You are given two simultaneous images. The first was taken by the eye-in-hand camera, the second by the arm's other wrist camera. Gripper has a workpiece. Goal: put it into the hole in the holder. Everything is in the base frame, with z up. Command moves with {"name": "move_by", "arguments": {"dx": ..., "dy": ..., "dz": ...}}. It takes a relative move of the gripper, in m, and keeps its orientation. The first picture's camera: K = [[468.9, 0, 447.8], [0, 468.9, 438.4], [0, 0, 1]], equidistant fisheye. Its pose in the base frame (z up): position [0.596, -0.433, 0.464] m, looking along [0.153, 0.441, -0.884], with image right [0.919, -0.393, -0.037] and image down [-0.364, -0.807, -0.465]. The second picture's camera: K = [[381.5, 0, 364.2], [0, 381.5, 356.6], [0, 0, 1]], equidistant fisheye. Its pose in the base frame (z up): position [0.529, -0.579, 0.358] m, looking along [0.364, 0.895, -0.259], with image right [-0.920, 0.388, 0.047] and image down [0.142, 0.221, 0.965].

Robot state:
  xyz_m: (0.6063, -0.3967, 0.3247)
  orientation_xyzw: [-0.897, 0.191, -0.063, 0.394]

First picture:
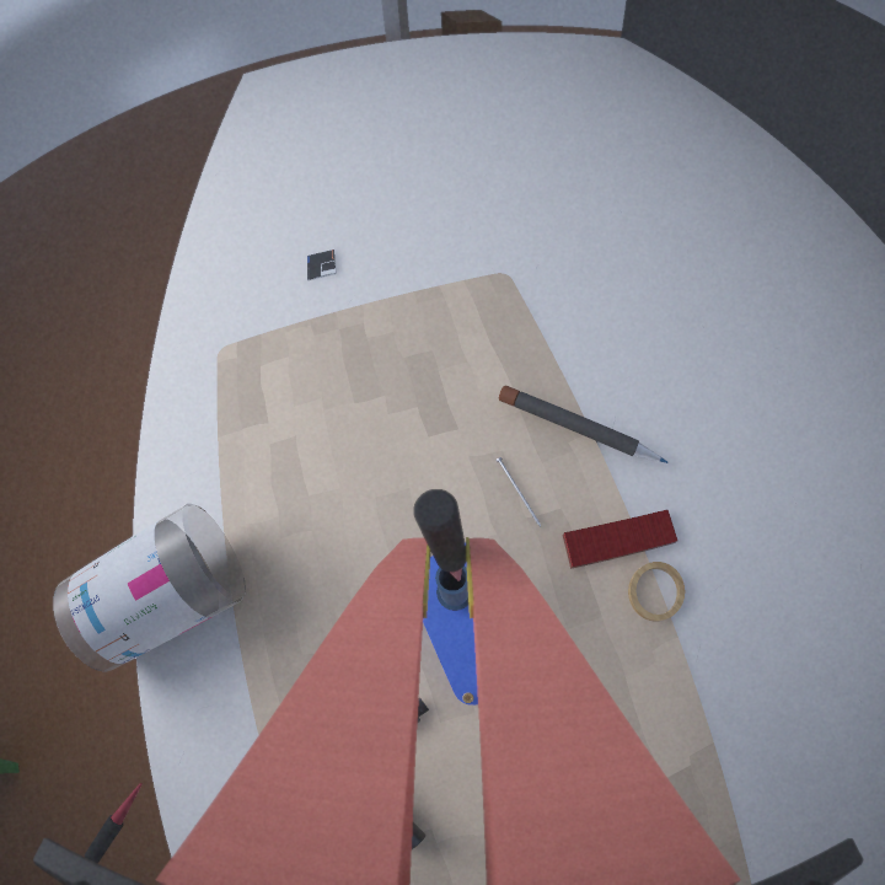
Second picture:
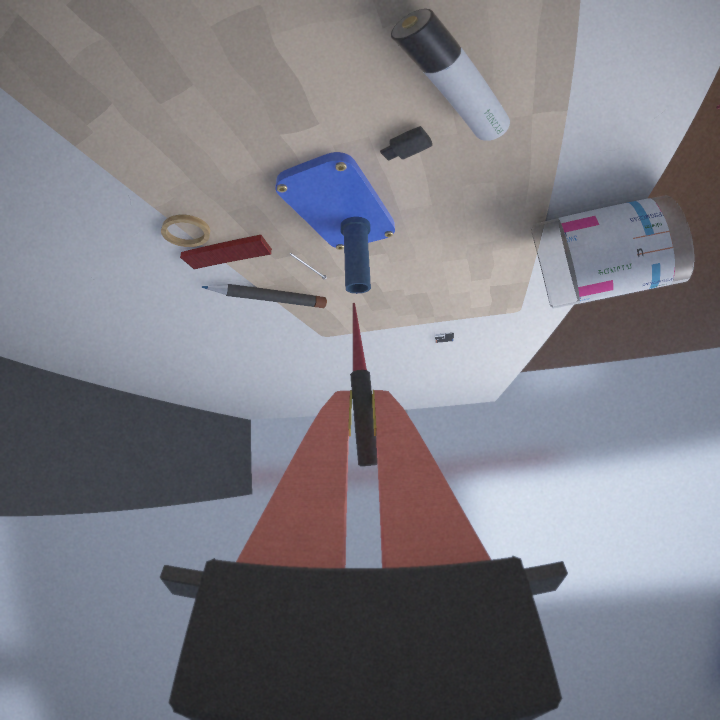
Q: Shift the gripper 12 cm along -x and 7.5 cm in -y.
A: {"name": "move_by", "arguments": {"dx": -0.1200, "dy": -0.0750, "dz": 0.0000}}
